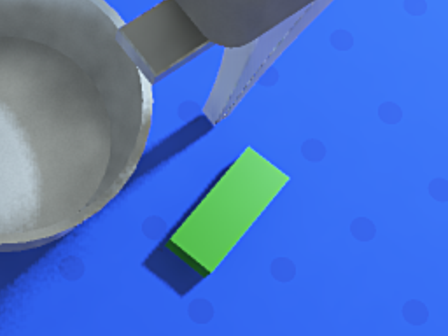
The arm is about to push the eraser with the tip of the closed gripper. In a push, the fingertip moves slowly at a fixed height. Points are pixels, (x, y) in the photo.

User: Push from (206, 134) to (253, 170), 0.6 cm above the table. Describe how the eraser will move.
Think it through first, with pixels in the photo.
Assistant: In the photo, it goes mostly right.
The center of mass is at (226, 212).
The push's line passes above the center of mass.
Pushing right, above the center of mass, turns it clockwise.
Answer: It slides, and turns clockwise by about 20° (seen from above).
